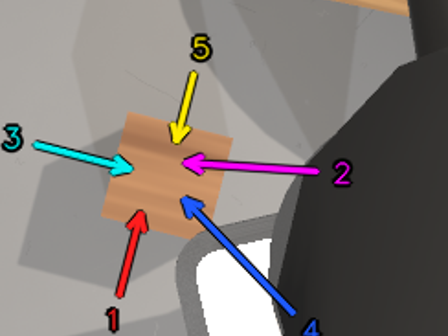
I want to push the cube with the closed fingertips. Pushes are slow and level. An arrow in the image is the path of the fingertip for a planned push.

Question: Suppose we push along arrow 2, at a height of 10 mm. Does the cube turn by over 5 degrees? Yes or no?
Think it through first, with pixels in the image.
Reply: The push goes from (316, 171) to (186, 162).
In the image, it goes mostly left.
The center of mass is at (169, 179).
The push's line passes above the center of mass.
Pushing left, above the center of mass, turns it counterclockwise.
Answer: Yes
